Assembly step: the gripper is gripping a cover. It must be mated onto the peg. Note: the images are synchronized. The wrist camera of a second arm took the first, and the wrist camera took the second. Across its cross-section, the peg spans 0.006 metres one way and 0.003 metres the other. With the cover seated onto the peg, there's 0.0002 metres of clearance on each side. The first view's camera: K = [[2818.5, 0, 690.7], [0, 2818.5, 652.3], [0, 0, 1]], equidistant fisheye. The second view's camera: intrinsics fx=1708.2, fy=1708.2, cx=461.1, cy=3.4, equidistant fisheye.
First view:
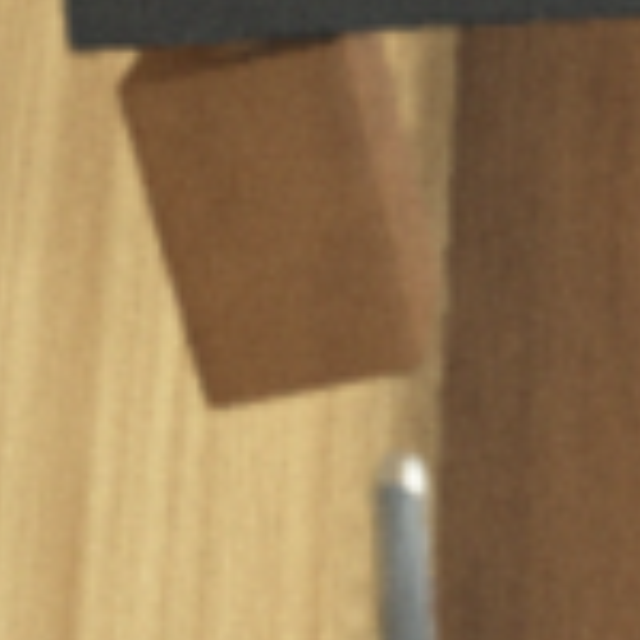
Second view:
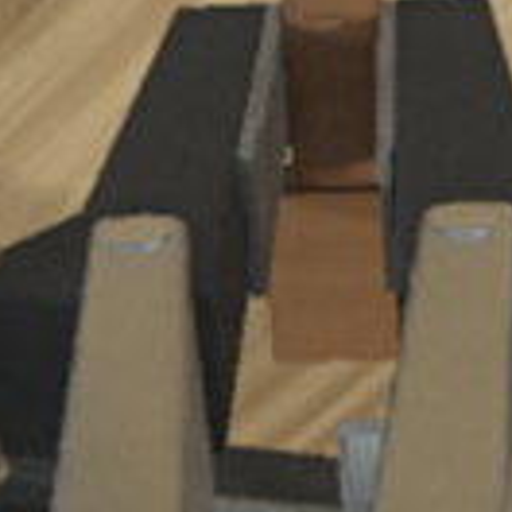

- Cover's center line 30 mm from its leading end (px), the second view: (333, 62)
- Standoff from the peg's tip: 8 mm
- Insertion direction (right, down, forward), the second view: [0.03, 0.93, 0.36]
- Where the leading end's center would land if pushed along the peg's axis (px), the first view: (338, 479)
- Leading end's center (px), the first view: (327, 341)
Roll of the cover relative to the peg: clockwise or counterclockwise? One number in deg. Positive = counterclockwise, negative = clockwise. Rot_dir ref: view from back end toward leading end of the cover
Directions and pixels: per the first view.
0
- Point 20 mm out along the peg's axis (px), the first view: (370, 126)
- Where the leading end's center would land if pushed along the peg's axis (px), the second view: (351, 404)
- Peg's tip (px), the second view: (363, 420)
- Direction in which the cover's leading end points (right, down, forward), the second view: [0.03, 0.98, 0.19]
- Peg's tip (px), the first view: (393, 467)
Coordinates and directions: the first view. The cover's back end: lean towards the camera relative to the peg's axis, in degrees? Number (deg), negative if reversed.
-2
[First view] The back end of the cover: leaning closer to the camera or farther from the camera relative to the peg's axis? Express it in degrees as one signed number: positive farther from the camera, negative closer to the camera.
2
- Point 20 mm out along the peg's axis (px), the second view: (351, 257)
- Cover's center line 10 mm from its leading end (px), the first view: (282, 170)
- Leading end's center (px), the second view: (346, 340)
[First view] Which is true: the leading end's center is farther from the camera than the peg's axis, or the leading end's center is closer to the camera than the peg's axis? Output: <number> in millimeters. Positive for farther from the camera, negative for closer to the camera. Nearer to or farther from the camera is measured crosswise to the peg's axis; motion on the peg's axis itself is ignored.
-1
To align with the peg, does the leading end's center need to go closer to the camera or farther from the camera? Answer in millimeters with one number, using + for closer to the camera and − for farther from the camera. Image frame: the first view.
-1
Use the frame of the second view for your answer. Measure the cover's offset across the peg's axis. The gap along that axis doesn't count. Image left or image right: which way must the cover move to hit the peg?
Image right
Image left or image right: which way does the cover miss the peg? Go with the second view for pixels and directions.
Image left
